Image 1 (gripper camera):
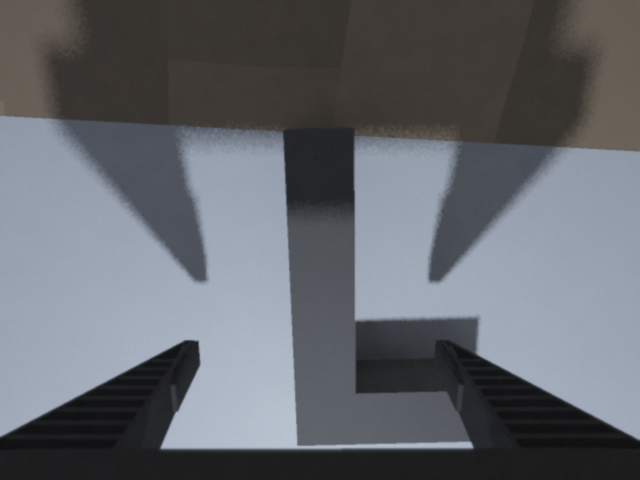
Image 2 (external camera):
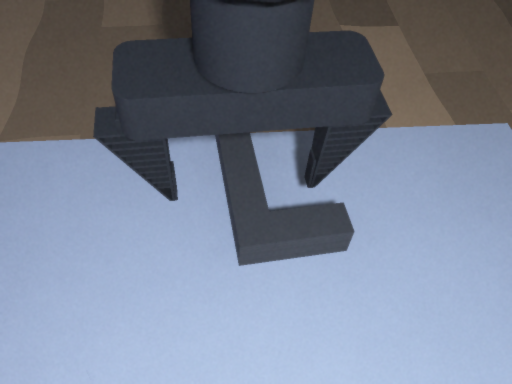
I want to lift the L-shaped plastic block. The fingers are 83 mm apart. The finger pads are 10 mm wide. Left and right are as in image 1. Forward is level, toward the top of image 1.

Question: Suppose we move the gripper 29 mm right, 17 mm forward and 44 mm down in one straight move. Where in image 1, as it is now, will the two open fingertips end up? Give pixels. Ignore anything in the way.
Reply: [288, 266] and [475, 266]

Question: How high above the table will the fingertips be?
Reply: -19 mm

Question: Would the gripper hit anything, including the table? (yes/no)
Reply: yes

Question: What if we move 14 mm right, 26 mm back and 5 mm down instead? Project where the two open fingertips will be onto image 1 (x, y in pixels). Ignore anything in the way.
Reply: [244, 407] and [461, 406]

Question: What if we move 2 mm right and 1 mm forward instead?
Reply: [206, 349] and [440, 349]

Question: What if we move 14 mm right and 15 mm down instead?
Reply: [245, 332] and [459, 332]
